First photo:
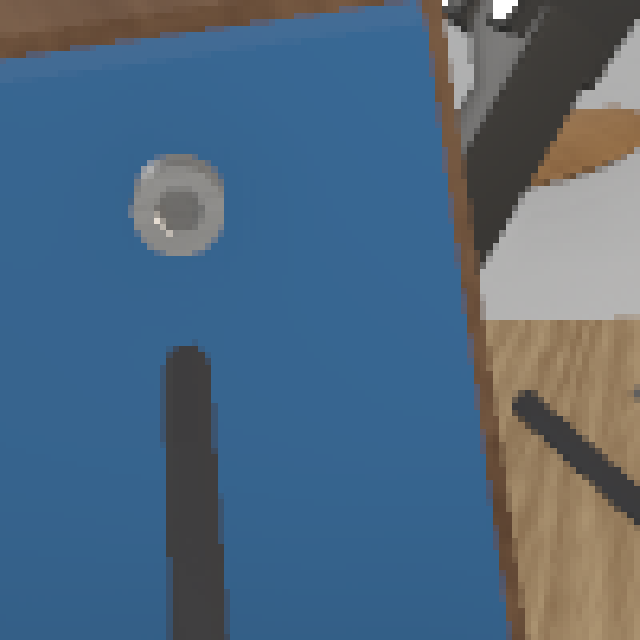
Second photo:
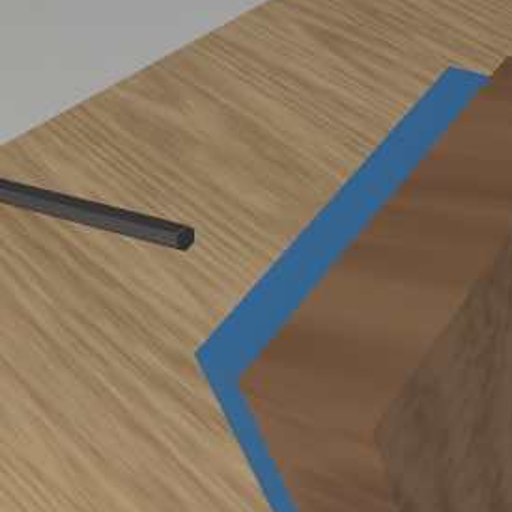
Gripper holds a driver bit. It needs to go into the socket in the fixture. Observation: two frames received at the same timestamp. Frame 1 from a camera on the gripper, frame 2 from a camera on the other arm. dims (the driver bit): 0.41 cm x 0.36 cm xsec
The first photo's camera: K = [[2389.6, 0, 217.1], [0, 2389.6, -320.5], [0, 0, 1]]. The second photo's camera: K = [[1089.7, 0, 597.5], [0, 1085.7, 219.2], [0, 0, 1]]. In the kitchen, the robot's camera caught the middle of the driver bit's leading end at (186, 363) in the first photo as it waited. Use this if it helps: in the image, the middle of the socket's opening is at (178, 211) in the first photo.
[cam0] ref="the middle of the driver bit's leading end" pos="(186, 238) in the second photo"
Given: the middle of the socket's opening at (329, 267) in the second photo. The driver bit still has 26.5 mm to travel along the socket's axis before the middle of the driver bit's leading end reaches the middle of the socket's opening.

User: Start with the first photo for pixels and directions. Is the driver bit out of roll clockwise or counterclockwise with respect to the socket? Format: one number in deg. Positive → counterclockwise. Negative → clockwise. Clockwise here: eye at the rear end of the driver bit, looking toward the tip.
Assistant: 2
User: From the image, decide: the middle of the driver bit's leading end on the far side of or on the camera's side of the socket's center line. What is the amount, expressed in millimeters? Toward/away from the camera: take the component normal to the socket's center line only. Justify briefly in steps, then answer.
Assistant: The first photo: tip at (186, 363), socket at (178, 211)
The second photo: tip at (186, 238), socket at (329, 267)
Let g be the gap along the axis, d the offset away from the first photo's camera, and s the offset to the right in the first photo
s ≈ 0.6 mm
In the first photo it looks 12.8 mm out along the axis: 0.33 g + 0.94 d = 12.8
In the second photo it looks 20.8 mm out along the axis: 0.85 g - 0.47 d + 0.24 s = 20.8
Solving: g = 26.7 mm, d = 4.3 mm
Answer: Far side, 4.3 mm
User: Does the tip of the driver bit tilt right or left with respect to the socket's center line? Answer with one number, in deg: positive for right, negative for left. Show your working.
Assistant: Tip at (186, 363)
30 mm back along its center line: (195, 558)
If it were straight, that would be at (187, 526)
The difference has a component of 7.5 px right
At about 13.49 px/mm, that's 7.5 / 13.49 = 0.6 mm
Its rear end leans asin(0.6 / 30) = 1° that way, so its tip points left
Answer: -1
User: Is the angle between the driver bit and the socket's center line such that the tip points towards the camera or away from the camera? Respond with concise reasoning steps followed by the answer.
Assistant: Tip at (186, 363)
30 mm back along its center line: (195, 558)
If it were straight, that would be at (187, 526)
The difference has a component of 32.8 px away from the camera
At about 12.8 px/mm, that's 32.8 / 12.8 = 2.6 mm
Its rear end leans asin(2.6 / 30) = 5° that way, so its tip points towards the camera
Answer: Towards
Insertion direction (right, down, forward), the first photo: [-0.02, -0.12, 0.99]
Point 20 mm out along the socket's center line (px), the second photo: (213, 229)
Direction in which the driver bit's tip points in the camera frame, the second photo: [0.90, 0.19, -0.38]
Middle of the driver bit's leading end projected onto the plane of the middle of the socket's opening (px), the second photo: (336, 288)
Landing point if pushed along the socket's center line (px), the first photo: (185, 253)
